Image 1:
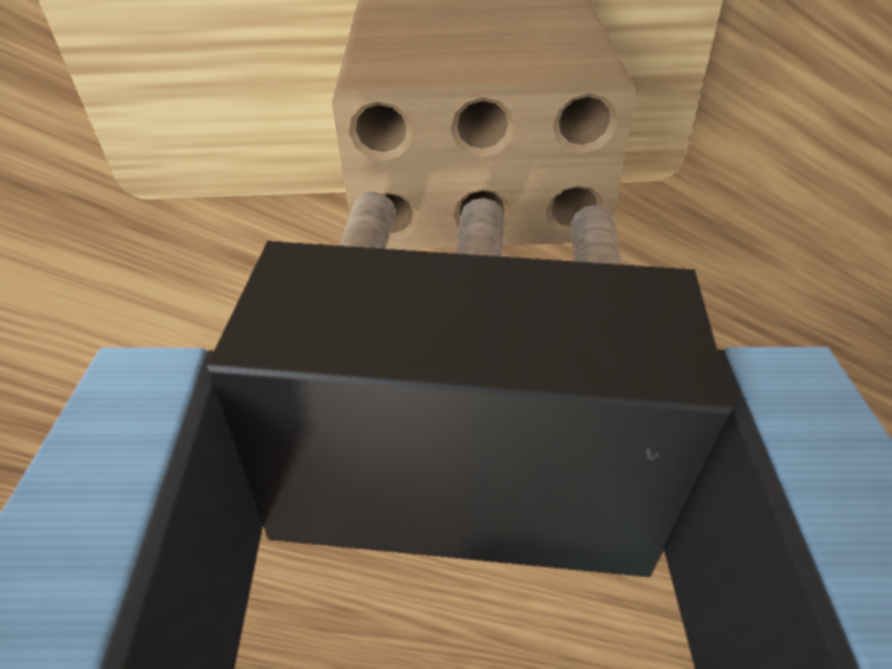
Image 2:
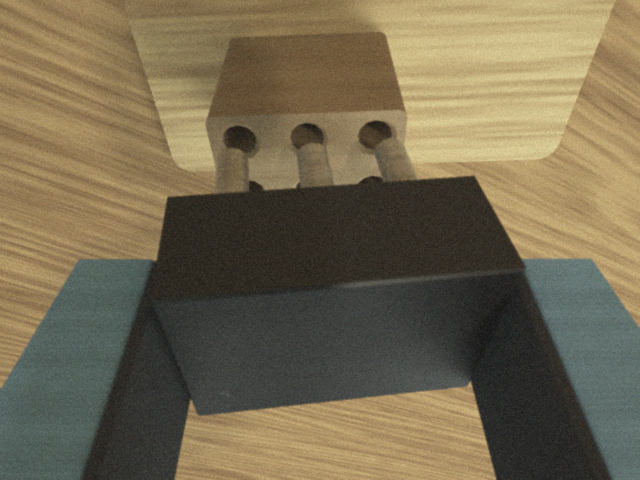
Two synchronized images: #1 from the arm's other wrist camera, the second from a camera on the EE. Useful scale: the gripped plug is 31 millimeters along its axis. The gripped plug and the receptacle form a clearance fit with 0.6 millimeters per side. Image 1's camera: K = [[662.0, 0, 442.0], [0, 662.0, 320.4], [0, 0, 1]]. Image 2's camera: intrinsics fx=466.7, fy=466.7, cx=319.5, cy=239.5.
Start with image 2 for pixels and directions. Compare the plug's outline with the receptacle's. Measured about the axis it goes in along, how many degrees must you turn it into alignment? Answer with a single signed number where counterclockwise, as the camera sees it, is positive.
+3 degrees
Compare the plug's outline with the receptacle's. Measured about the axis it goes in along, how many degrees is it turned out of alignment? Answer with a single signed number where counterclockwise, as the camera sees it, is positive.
-3 degrees
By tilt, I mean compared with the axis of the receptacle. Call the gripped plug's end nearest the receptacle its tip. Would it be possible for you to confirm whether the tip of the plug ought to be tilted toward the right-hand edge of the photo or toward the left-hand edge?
It ought to be tilted toward the right-hand edge.
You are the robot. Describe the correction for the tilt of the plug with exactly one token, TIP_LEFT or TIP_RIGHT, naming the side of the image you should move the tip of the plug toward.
TIP_RIGHT
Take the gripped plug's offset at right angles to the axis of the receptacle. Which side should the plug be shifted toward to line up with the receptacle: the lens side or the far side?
the far side
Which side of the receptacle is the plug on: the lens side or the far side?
the lens side
